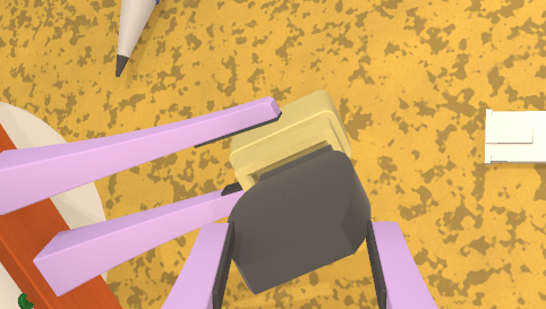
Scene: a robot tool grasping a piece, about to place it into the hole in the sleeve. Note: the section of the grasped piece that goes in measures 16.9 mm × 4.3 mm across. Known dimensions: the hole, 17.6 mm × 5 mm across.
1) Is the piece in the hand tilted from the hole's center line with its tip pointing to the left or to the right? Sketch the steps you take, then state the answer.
Tip at (299, 167)
30 mm back along its center line: (298, 224)
If it were straight, that would be at (306, 233)
The difference has a component of 7.8 px to the left
At about 5.67 px/mm, that's 7.8 / 5.67 = 1.4 mm
Its back end leans asin(1.4 / 30) = 3° that way, so its tip points to the right
So: right

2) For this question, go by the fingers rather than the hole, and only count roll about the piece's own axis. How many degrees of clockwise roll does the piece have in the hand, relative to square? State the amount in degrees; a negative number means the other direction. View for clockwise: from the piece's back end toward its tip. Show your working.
Across its tip, its midline runs from (265, 181) to (333, 152)
Square in the fingers, that would run from (262, 167) to (336, 167)
So it's rolled about 24° anticlockwise
So: -24

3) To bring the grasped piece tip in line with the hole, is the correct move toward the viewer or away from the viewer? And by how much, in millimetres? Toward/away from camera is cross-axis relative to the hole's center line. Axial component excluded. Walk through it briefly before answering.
Tip at (299, 167), hole at (292, 170)
Gap along the axis ≈ 0.5 mm
Pushed straight in, it lands at (299, 166)
Its miss has a component of 2.7 px toward the viewer
Scale that way ≈ 4.22 px/mm
Offset = 2.7 / 4.22 = 0.6 mm
So: away, 0.6 mm

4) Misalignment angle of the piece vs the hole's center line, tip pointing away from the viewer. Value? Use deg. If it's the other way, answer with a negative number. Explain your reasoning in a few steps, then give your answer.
If it were straight, the piece would be seen about 23° from end-on
It's seen about 20° from end-on
Its back end leans 23 - 20 = 3° toward the viewer, so its tip points away from the viewer
So: +3
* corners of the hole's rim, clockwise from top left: (250, 176), (324, 143), (333, 163), (260, 195)
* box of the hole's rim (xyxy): [250, 143, 333, 195]
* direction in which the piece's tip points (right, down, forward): [-0.01, -0.28, 0.96]
